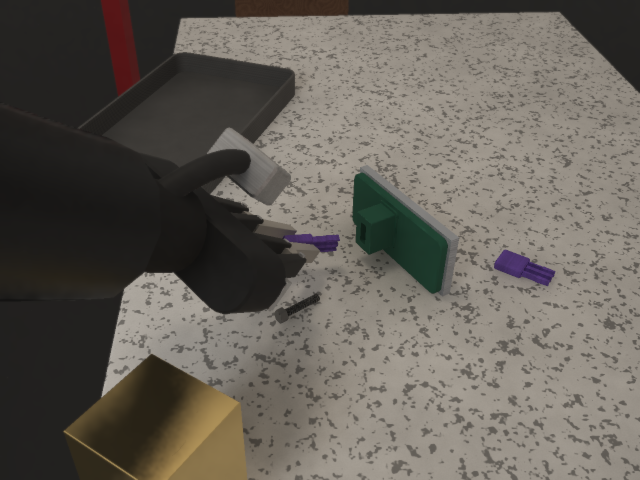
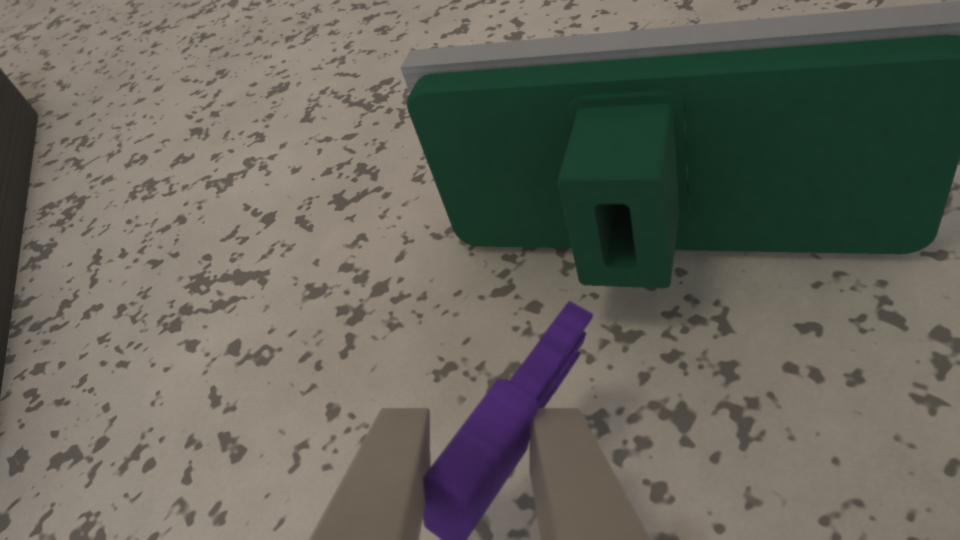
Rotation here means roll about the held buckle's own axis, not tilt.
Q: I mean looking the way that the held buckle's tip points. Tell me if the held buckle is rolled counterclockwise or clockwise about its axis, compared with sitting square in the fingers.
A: clockwise

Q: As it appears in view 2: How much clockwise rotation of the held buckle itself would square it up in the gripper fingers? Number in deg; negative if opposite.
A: -4

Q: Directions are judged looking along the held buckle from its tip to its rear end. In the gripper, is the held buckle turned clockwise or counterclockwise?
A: counterclockwise
